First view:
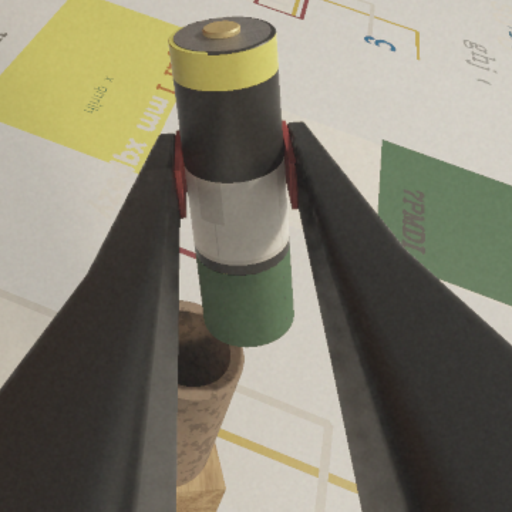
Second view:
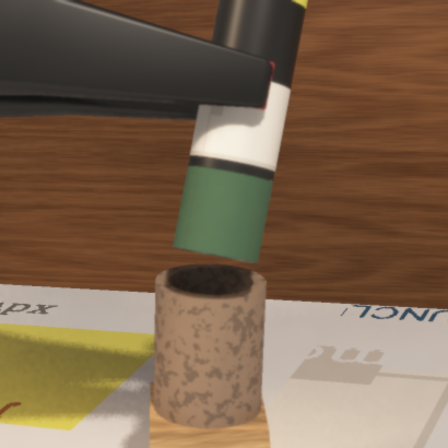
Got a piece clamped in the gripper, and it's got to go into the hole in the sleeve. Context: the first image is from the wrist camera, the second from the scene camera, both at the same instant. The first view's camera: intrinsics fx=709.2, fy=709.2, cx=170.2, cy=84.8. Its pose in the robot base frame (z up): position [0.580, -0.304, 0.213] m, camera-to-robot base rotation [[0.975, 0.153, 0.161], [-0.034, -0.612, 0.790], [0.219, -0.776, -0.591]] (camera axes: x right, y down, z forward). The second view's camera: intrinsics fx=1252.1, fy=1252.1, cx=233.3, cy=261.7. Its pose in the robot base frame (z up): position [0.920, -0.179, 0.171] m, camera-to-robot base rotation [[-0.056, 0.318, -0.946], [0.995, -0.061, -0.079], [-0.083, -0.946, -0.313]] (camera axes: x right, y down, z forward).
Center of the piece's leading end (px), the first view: (248,315)
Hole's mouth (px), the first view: (186,346)
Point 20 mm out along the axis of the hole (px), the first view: (205,287)
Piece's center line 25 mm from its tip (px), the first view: (240,226)
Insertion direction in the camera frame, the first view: [-0.20, 0.84, 0.50]
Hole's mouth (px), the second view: (211,280)
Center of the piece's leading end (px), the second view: (215,256)
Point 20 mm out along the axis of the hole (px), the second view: (213,204)
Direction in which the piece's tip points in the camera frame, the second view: [-0.19, 0.98, 0.00]
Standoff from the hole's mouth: 10.7 mm
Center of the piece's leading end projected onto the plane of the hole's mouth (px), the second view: (213,297)
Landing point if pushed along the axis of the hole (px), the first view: (237,345)
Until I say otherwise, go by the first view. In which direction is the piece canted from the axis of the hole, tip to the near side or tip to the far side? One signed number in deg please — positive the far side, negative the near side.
-1
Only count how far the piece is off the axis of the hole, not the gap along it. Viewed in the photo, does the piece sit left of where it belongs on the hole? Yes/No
No
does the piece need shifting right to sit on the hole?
no
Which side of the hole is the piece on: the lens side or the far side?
the far side
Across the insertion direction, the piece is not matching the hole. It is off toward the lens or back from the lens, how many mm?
Back from the lens, 6.2 mm.
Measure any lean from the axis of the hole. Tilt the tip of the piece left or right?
Left
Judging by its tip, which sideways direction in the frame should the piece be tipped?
Left
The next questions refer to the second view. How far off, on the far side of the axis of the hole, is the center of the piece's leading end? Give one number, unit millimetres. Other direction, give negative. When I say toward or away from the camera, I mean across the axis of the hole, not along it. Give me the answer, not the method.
-12.8
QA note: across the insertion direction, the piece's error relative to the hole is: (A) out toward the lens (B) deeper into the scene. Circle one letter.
A
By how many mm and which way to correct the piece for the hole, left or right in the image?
0.8 mm left
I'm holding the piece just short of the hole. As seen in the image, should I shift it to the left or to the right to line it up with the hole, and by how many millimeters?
To the left, 0.8 mm
